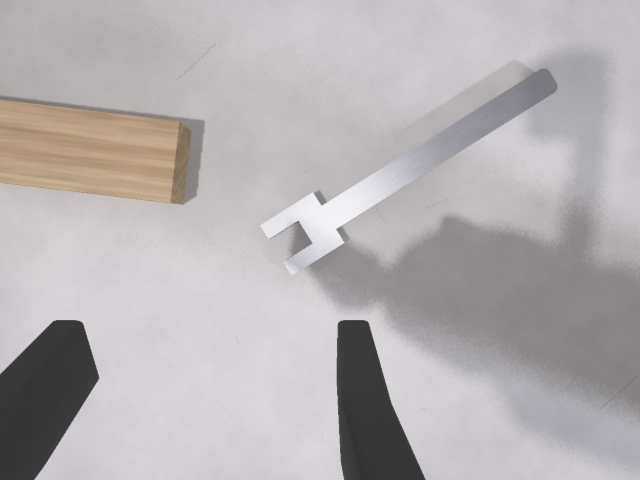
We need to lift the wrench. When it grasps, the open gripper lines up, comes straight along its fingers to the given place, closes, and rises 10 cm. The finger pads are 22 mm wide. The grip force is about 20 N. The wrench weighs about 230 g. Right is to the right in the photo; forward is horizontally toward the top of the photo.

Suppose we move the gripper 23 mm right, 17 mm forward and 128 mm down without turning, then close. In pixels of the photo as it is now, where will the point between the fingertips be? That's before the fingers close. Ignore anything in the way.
(308, 257)

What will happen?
It slips out of the fingers as they lift.

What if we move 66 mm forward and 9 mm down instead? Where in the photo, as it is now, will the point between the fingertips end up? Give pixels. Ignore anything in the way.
(220, 121)

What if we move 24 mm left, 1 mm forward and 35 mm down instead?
(171, 322)

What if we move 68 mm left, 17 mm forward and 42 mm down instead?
(58, 273)

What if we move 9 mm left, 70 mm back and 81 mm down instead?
(238, 451)

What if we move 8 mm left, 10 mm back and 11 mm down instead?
(195, 373)

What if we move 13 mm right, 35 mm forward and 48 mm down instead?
(276, 226)
